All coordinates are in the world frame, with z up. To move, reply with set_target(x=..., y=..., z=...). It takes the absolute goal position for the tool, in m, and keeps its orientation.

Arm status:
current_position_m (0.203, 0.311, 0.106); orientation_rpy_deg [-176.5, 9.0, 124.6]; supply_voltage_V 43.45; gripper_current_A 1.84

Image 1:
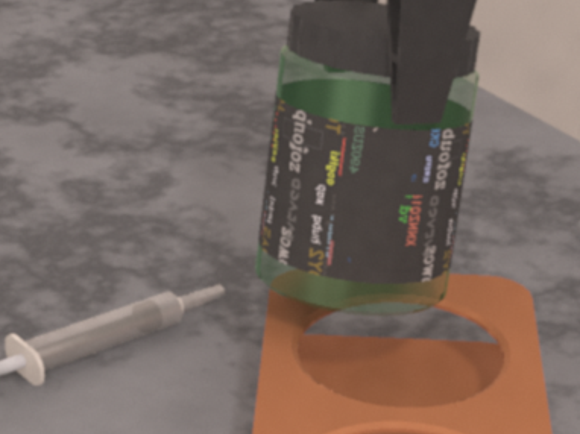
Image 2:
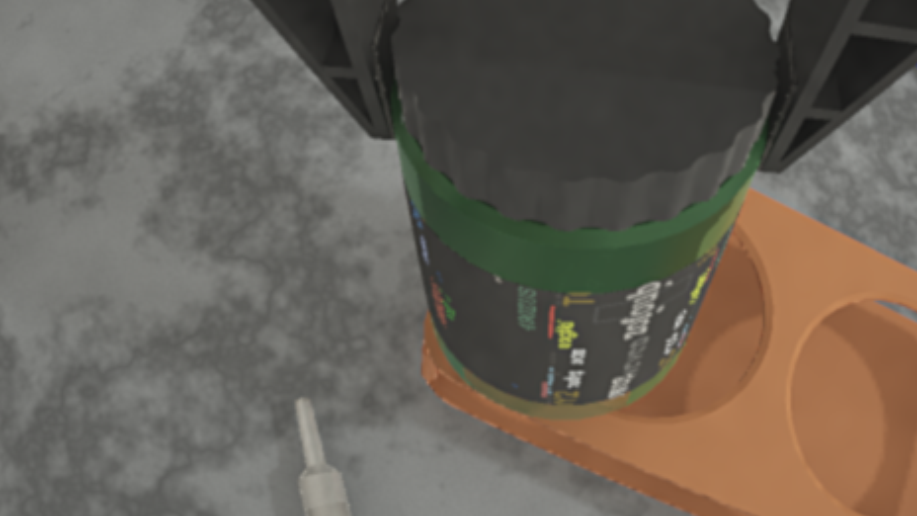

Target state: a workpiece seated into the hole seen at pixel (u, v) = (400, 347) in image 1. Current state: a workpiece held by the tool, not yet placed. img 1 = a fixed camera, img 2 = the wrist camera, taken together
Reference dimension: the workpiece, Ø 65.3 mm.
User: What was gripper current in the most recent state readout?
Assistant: 1.84 A

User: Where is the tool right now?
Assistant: (0.203, 0.311, 0.106)

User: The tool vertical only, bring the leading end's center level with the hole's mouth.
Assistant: set_target(x=0.203, y=0.311, z=0.095)
